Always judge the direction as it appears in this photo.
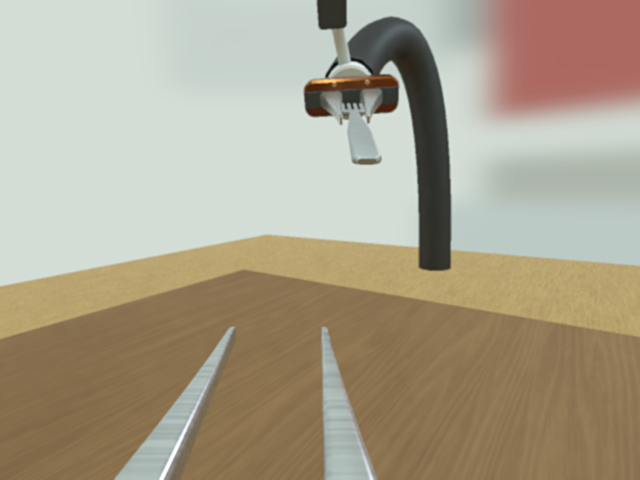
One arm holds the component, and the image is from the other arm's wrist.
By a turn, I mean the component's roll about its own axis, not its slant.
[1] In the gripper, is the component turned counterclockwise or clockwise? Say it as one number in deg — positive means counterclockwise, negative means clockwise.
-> -3
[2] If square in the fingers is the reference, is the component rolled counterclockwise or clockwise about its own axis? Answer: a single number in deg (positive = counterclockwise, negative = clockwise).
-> -3
